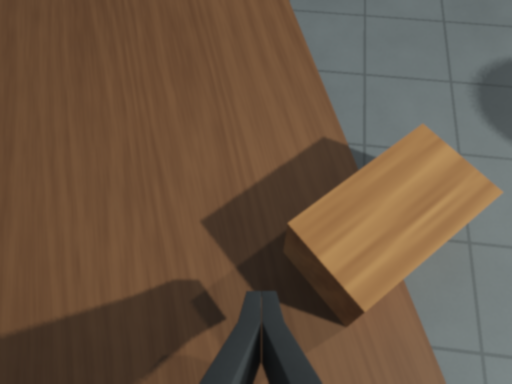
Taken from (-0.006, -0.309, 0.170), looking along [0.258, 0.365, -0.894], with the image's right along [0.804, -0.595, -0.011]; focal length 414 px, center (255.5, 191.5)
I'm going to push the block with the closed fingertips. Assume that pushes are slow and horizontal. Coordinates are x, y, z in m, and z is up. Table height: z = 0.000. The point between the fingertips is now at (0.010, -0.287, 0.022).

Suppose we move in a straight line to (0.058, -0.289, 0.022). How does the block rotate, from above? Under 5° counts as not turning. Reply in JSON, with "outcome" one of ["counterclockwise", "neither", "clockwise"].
{"outcome": "neither"}
